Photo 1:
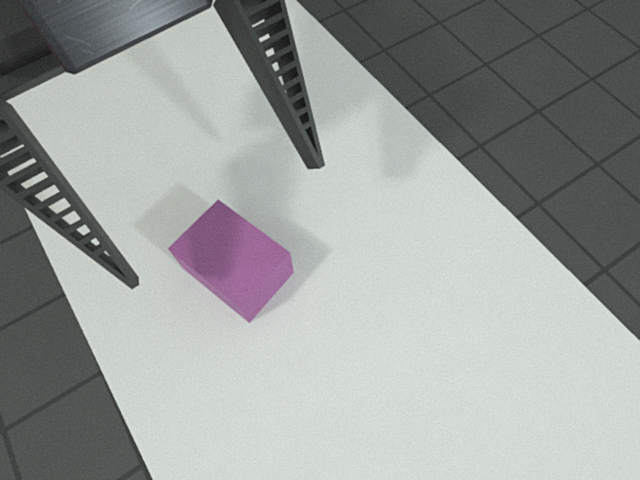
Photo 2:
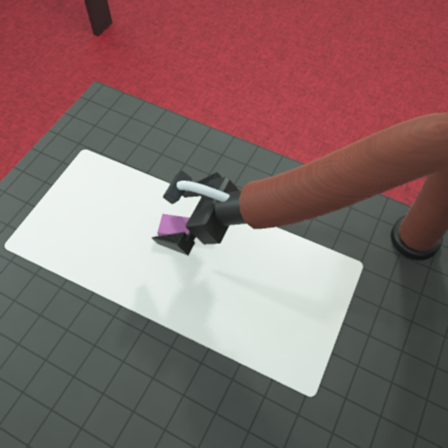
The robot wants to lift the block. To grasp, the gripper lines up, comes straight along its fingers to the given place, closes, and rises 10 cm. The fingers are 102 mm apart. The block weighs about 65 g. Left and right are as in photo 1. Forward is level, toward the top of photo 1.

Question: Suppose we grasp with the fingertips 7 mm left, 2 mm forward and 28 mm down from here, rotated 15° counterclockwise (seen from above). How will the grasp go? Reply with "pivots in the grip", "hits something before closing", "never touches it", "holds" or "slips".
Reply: slips
